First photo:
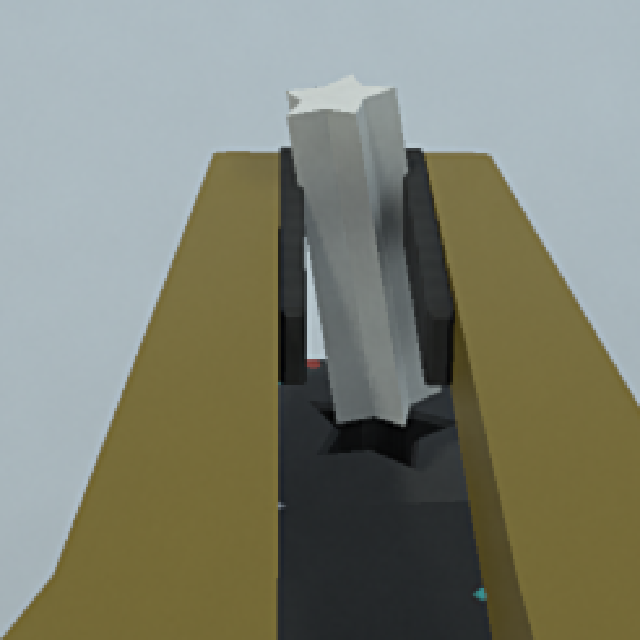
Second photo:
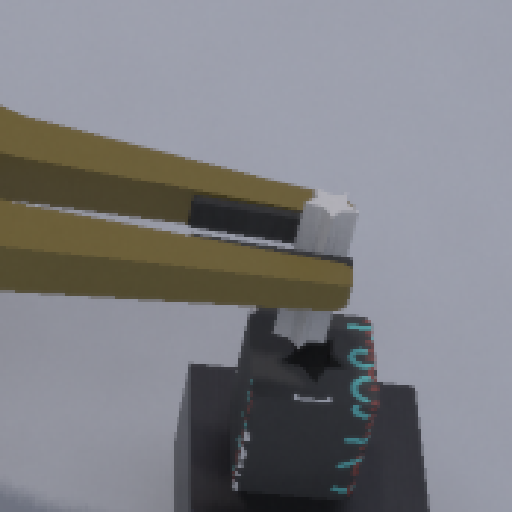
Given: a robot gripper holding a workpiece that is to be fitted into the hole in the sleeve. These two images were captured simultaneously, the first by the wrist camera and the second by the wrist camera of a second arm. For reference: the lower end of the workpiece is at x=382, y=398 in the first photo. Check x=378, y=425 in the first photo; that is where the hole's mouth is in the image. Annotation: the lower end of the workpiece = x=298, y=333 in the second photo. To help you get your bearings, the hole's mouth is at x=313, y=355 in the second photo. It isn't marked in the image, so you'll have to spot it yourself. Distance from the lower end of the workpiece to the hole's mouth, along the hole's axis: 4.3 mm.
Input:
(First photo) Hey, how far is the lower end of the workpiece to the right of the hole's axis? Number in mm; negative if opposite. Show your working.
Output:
Leading end at x=382, y=398, hole at x=378, y=425
Gap along the axis ≈ 4.3 mm
Pushed straight in, it lands at x=381, y=448
Its miss has a component of 3.5 px to the right
Scale that way ≈ 12.91 px/mm
Offset = 3.5 / 12.91 = 0.3 mm
Final answer: 0.3
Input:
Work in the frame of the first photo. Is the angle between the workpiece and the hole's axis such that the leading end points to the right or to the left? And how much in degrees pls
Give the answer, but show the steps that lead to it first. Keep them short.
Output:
Leading end at x=382, y=398
20 mm back along its center line: x=344, y=154
If it were straight, that would be at x=388, y=154
The difference has a component of 44.1 px to the left
At about 13.64 px/mm, that's 44.1 / 13.64 = 3.2 mm
Its top leans asin(3.2 / 20) = 9° that way, so its leading end points to the right
Final answer: 9° right
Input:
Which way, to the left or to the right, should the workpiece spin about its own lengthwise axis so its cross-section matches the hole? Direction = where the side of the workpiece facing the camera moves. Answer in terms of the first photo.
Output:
right
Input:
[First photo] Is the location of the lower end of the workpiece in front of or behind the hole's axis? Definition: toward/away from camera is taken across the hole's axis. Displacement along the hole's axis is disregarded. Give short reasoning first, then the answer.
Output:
The first photo: leading end at x=382, y=398, hole at x=378, y=425
The second photo: leading end at x=298, y=333, hole at x=313, y=355
Let g be the gap along the axis, d the offset away from the first photo's camera, and s the offset to the right in the first photo
s ≈ 0.3 mm
In the first photo it looks 1.9 mm out along the axis: 0.85 g + 0.53 d = 1.9
In the second photo it looks -3.2 mm across the axis (right is positive): 1.0 d + 0.08 s = -3.2
Solving: g = 4.2 mm, d = -3.2 mm
Final answer: in front
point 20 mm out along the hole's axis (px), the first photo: x=384, y=189
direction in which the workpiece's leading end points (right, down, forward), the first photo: [0.15, 0.96, 0.21]
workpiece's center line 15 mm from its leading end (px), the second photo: x=318, y=255
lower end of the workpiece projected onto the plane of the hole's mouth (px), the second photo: x=293, y=352
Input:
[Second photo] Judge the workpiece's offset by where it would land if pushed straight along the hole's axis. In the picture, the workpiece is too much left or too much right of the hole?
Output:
Too much left
